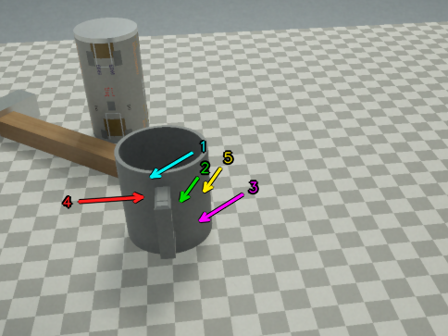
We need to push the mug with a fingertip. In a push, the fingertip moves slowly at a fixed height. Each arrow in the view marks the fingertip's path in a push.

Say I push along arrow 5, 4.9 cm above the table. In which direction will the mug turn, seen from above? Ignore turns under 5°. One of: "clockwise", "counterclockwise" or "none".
clockwise
